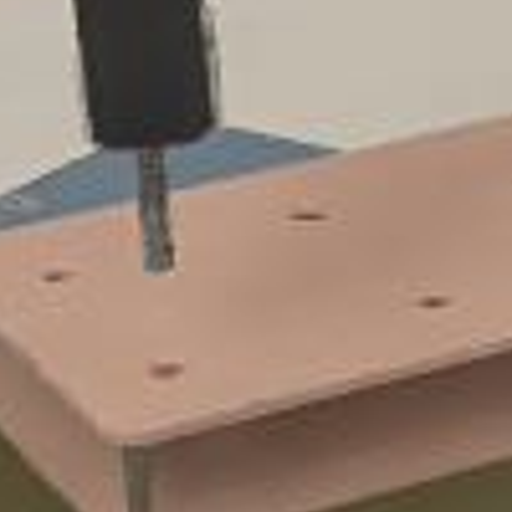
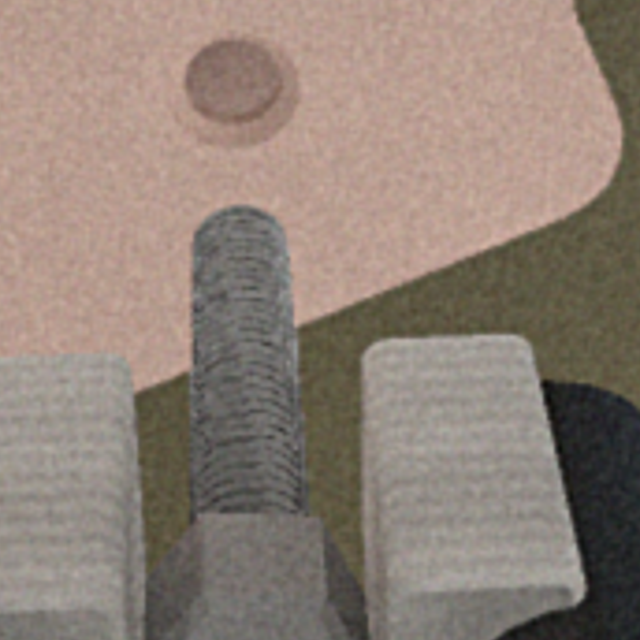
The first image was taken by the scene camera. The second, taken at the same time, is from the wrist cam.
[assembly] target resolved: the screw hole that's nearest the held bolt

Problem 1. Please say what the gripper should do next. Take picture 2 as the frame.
It's lined up and straight, so slide it straight in.
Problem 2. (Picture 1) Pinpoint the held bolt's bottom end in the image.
(158, 267)
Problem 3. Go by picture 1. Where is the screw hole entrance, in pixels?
(166, 365)
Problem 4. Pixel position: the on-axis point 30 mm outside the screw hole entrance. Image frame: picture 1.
(154, 211)
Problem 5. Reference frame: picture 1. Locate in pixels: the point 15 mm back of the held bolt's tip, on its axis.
(152, 189)
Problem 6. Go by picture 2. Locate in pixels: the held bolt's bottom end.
(239, 244)
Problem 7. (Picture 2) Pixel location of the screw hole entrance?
(233, 90)
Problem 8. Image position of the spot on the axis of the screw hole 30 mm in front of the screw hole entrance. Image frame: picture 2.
(241, 347)
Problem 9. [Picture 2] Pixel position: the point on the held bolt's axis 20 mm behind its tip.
(247, 454)
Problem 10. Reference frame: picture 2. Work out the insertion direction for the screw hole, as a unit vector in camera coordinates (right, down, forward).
[-0.05, -0.42, 0.91]
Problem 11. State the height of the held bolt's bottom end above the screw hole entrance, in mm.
19
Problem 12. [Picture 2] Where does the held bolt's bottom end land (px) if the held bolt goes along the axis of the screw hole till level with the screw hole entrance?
(234, 91)
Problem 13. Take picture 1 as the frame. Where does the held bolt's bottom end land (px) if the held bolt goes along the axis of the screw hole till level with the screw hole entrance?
(166, 365)
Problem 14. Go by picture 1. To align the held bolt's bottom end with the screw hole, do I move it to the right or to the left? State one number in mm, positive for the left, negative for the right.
0
